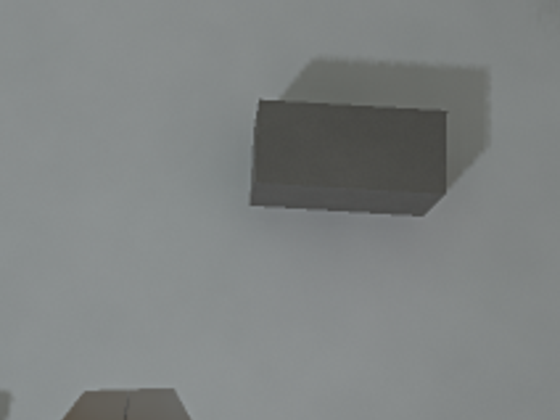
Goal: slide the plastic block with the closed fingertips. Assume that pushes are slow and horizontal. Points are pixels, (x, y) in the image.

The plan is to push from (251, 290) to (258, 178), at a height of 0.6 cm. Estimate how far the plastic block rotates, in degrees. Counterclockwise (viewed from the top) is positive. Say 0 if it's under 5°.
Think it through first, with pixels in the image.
In the image, it goes mostly up.
The center of mass is at (344, 160). Projected to the push's height, it's at (340, 167).
The push's line passes left of the center of mass.
Pushing up, left of the center of mass, turns it clockwise.
Answer: -20
